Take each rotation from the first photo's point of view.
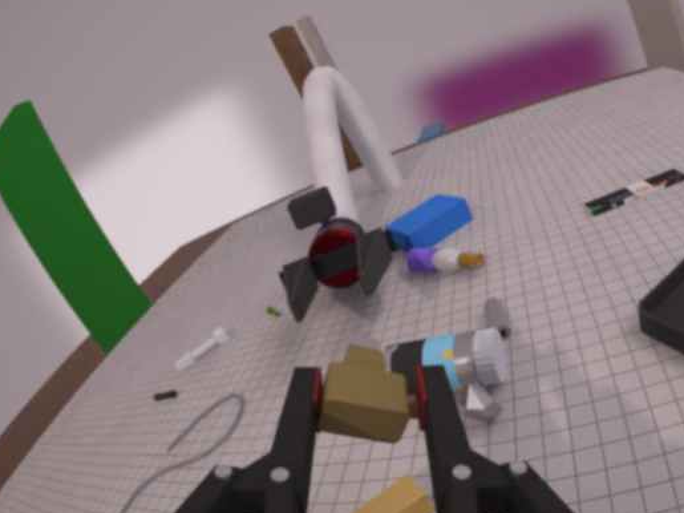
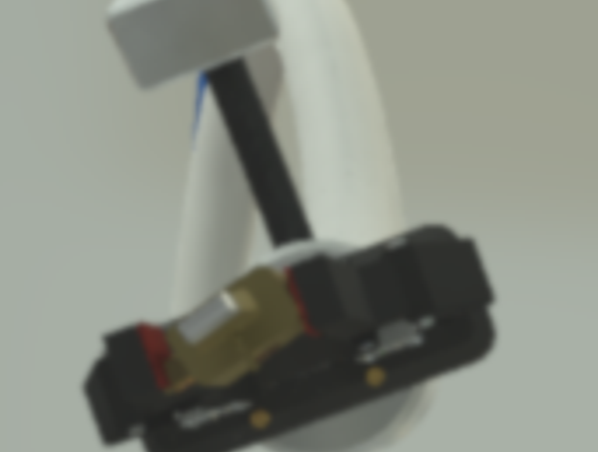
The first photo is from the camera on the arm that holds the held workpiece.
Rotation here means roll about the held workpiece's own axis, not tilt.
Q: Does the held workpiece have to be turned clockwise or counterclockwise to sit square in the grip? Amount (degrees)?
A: 15 deg counterclockwise
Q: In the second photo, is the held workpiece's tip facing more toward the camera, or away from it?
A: toward
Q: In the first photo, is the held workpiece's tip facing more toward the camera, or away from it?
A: away
